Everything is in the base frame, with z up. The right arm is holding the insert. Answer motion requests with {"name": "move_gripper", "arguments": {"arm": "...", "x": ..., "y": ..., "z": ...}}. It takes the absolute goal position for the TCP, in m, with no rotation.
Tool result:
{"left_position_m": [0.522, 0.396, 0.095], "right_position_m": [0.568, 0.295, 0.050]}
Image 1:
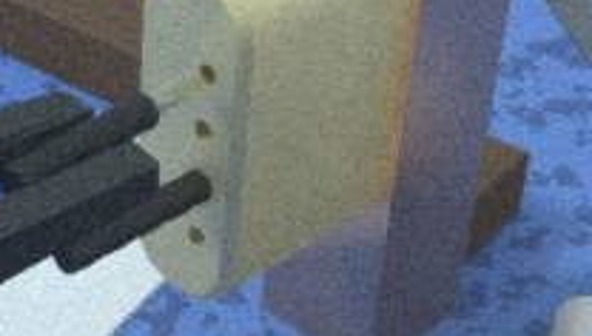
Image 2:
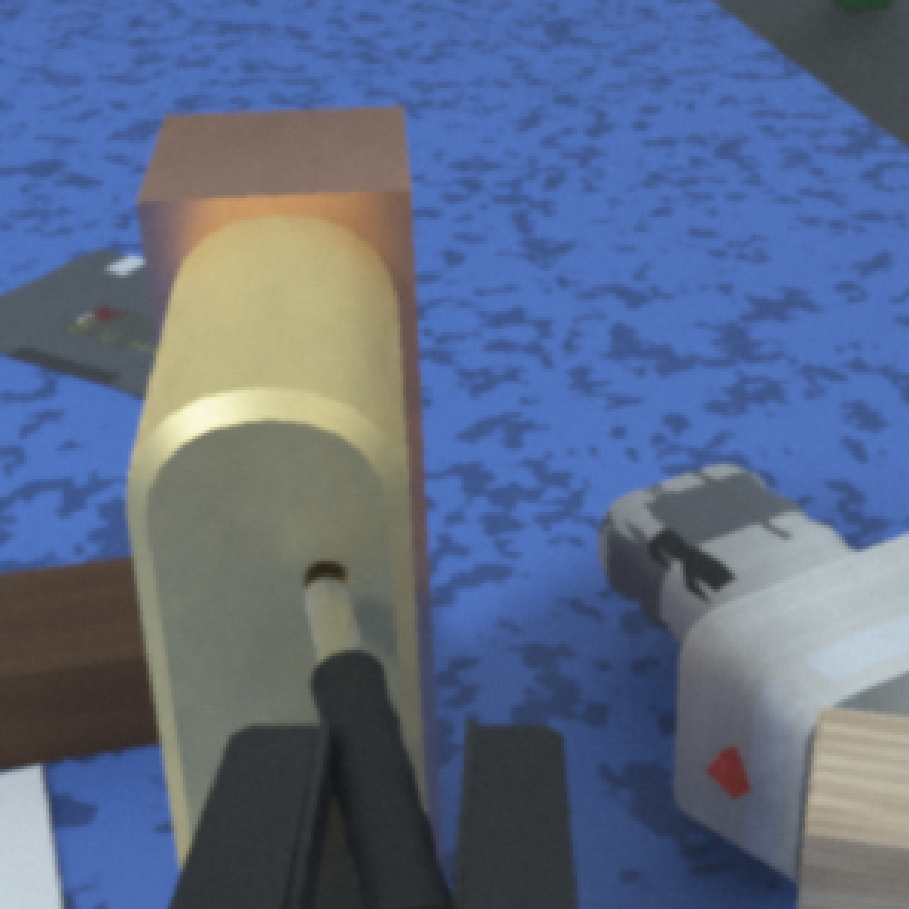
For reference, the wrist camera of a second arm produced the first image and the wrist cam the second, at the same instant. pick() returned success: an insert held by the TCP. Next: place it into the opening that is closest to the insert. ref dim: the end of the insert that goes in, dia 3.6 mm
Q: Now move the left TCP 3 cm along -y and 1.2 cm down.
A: {"name": "move_gripper", "arguments": {"arm": "left", "x": 0.522, "y": 0.366, "z": 0.083}}
